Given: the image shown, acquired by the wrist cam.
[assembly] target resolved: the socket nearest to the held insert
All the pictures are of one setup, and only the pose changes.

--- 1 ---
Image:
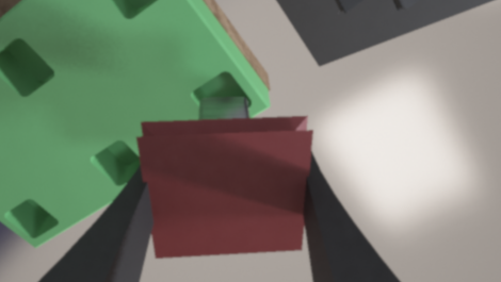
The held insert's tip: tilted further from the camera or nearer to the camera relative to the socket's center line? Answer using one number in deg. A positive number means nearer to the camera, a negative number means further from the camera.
1
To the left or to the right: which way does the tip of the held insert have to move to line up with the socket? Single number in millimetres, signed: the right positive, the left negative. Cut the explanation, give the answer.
-2
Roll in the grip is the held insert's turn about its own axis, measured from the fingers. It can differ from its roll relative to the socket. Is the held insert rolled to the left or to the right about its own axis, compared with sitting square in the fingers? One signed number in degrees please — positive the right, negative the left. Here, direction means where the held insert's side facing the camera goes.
0
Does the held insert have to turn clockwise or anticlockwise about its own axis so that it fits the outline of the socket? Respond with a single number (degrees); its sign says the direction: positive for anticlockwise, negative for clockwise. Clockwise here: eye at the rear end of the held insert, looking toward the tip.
34
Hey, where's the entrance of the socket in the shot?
(221, 99)
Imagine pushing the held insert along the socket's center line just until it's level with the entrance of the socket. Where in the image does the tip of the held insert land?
(225, 102)
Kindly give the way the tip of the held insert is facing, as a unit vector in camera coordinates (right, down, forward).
[-0.07, -0.50, 0.87]

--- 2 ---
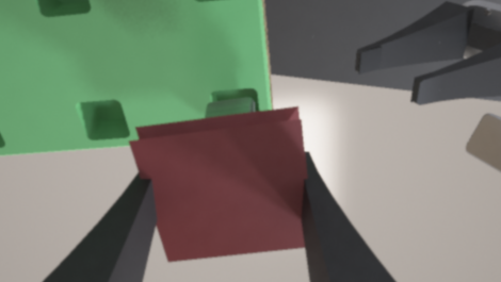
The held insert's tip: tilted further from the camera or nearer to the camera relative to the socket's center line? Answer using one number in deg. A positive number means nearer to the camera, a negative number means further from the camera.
-4
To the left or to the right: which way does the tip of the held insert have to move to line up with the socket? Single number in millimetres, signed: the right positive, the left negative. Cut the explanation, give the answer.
1
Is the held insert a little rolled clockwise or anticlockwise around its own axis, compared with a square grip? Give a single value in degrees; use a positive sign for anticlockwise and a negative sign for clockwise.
8
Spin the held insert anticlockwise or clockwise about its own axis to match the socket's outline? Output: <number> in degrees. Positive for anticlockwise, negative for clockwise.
-2
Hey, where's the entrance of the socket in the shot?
(235, 110)
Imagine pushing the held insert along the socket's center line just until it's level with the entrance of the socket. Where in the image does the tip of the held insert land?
(234, 105)
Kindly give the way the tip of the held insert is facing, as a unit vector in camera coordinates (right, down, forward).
[0.00, -0.46, 0.89]

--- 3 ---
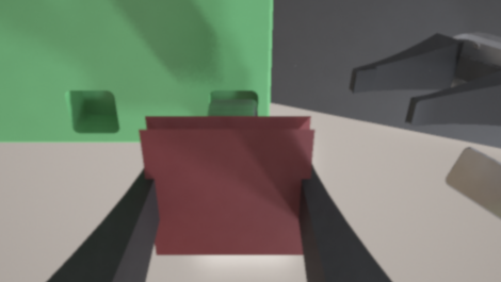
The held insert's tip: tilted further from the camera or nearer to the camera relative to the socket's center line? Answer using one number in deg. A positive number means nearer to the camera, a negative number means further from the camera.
0
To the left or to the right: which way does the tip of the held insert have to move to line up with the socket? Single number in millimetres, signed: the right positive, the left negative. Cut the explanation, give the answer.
0
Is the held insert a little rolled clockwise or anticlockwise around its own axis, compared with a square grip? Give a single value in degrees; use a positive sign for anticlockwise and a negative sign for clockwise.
0
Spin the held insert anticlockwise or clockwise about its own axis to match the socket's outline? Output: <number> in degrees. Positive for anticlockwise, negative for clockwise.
0
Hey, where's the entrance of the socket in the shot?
(233, 112)
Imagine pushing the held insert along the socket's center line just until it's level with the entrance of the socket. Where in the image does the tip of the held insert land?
(233, 112)
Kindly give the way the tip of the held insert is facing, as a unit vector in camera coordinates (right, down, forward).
[0.00, -0.46, 0.89]

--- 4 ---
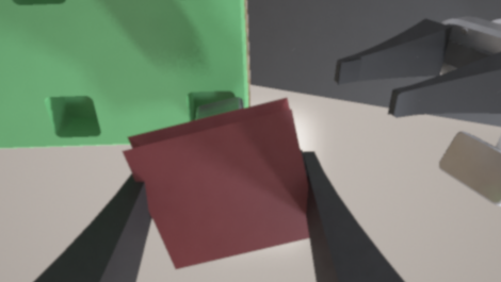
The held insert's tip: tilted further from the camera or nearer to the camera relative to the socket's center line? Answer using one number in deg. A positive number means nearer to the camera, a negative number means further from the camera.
-4
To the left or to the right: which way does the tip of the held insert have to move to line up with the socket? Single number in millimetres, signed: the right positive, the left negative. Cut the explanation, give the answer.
-6
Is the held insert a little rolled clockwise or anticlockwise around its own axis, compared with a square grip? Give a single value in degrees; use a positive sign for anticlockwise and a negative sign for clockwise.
14
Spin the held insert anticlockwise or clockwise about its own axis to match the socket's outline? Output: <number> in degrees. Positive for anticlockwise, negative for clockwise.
-11
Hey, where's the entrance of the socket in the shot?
(212, 112)
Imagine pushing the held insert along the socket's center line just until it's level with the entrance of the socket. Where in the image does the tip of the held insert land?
(225, 111)
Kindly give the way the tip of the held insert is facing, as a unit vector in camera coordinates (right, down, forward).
[-0.07, -0.44, 0.89]

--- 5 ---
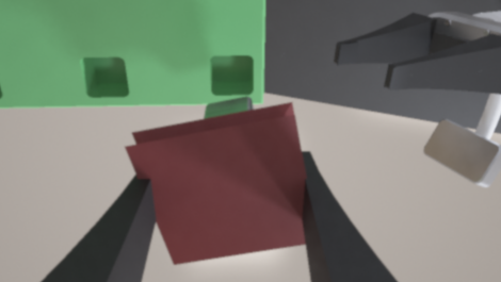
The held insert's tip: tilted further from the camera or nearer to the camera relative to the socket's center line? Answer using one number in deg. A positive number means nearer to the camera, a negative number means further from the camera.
0
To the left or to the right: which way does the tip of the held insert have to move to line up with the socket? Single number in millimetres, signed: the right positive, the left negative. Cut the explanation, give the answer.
0
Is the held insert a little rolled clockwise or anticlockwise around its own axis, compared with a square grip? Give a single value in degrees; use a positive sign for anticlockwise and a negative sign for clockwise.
12
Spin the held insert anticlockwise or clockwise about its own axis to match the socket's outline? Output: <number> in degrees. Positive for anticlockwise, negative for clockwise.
-12
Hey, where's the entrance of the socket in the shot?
(232, 76)
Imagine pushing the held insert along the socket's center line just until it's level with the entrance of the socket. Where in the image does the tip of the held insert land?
(232, 86)
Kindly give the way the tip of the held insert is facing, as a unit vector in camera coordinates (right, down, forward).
[0.00, -0.46, 0.89]

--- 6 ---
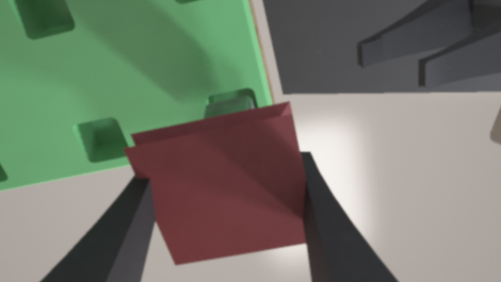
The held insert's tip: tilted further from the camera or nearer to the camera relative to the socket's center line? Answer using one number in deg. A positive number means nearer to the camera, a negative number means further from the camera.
0
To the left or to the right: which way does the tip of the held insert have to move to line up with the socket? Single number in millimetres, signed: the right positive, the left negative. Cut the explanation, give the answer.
1
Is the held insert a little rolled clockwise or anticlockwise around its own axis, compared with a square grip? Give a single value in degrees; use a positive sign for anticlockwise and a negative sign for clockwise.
13
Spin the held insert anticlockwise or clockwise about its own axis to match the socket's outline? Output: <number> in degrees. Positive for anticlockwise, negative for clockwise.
0
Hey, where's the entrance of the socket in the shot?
(234, 113)
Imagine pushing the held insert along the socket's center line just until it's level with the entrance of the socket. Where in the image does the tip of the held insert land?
(233, 113)
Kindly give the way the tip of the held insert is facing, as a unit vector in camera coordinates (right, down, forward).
[0.01, -0.46, 0.89]

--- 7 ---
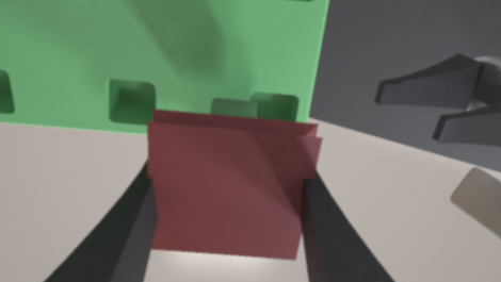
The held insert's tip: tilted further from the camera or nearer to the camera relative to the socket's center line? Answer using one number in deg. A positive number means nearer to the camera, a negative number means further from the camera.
0
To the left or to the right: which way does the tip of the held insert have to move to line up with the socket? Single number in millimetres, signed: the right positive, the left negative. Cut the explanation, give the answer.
19
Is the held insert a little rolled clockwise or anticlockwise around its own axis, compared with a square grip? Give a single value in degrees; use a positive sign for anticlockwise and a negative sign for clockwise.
-6
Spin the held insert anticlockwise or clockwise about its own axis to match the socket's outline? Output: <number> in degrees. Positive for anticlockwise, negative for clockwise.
1
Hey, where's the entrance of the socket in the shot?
(272, 115)
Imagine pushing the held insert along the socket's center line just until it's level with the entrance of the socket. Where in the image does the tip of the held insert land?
(234, 112)
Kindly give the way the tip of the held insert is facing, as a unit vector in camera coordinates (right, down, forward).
[0.00, -0.46, 0.89]

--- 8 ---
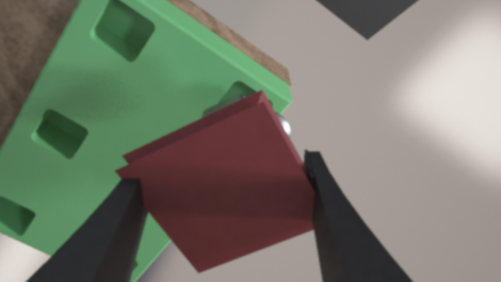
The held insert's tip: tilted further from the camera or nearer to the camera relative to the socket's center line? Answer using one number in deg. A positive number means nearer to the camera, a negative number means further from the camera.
0
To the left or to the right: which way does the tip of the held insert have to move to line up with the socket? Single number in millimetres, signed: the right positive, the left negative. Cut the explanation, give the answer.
5
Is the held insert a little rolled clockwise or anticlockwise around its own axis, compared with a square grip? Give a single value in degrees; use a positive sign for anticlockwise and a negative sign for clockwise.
28
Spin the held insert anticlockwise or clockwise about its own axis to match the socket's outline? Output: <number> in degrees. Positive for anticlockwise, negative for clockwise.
26
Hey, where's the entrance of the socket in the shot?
(242, 108)
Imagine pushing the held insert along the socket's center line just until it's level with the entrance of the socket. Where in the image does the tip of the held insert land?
(233, 106)
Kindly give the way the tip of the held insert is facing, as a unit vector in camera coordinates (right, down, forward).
[0.00, -0.46, 0.89]
